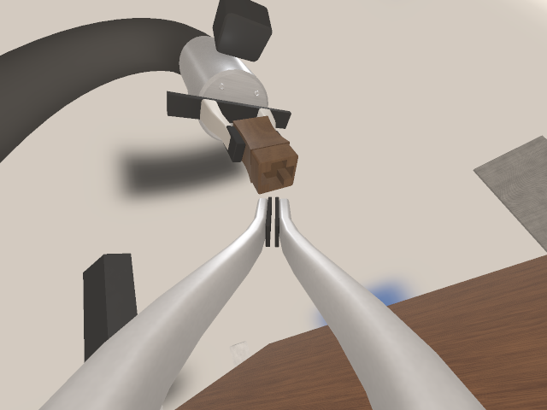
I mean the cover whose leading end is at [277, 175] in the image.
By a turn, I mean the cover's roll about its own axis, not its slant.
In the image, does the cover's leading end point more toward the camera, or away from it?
Toward
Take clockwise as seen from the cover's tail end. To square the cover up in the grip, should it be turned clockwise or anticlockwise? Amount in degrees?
Anticlockwise, 15 degrees
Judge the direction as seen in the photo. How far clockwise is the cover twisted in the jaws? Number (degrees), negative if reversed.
-15
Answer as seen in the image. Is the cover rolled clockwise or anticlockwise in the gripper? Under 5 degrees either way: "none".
Anticlockwise
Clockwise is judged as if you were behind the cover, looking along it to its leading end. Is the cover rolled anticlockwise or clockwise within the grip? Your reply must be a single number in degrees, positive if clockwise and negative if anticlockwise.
+15
